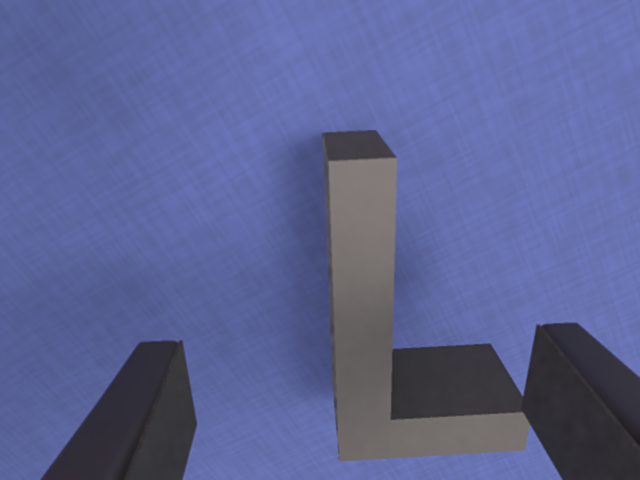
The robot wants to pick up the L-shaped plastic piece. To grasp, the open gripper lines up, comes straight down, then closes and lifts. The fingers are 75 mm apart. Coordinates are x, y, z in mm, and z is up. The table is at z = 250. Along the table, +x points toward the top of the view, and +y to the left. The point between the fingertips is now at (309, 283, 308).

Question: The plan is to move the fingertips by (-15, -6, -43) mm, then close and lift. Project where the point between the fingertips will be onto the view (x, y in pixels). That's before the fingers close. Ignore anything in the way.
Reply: (361, 322)

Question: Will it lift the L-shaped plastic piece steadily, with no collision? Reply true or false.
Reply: true

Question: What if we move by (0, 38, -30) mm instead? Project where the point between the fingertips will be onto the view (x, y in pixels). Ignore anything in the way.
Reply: (212, 306)

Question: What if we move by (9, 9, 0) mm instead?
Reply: (321, 341)

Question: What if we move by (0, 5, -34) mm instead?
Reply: (329, 297)
